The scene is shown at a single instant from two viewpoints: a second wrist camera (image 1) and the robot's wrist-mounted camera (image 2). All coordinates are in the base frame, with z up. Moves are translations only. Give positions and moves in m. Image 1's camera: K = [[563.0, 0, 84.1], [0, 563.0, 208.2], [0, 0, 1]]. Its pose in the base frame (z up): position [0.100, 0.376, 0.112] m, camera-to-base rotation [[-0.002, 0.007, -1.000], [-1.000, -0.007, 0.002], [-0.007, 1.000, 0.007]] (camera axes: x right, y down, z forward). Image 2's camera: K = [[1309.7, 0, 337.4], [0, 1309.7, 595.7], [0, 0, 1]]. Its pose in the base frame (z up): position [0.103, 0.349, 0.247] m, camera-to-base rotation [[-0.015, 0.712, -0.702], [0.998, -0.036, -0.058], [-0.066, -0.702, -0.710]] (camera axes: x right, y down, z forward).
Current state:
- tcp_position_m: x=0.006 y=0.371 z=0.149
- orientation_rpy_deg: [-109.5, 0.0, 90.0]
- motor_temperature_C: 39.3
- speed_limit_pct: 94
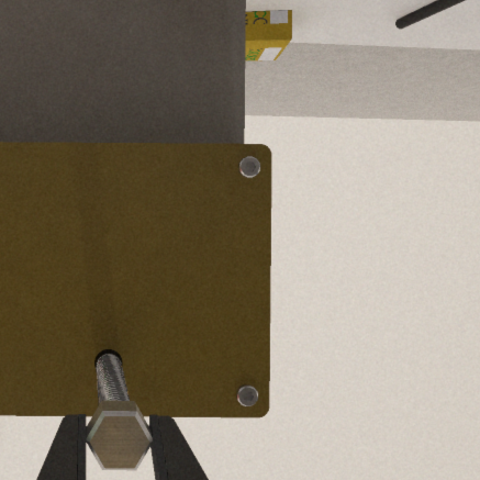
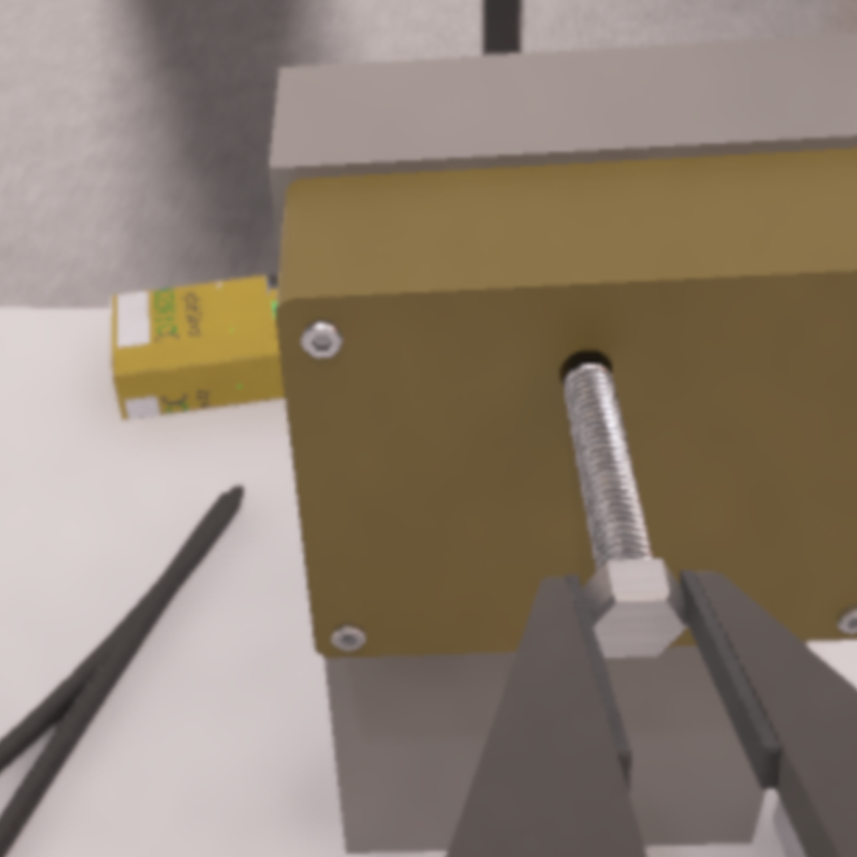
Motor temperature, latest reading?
39.3 C

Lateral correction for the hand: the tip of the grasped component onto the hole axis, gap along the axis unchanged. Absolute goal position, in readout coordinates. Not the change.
x=0.006 y=0.371 z=0.149
